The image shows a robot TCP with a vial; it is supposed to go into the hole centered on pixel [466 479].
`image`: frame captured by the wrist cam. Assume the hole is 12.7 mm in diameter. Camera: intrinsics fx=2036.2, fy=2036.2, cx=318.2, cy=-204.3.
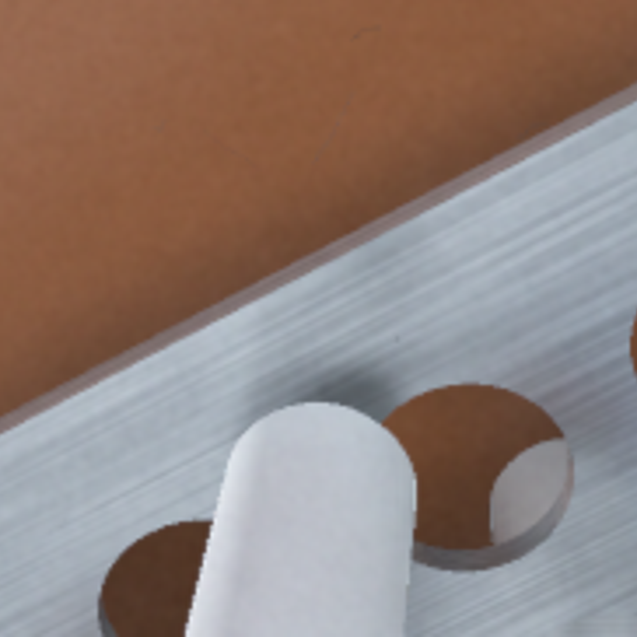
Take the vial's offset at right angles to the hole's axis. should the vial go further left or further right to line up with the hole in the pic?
further right
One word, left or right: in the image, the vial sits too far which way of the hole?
left
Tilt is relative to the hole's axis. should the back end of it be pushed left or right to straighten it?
right
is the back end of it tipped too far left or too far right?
left
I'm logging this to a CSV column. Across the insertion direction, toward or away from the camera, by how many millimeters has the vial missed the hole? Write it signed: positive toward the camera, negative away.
2.0
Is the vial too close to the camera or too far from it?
Too close
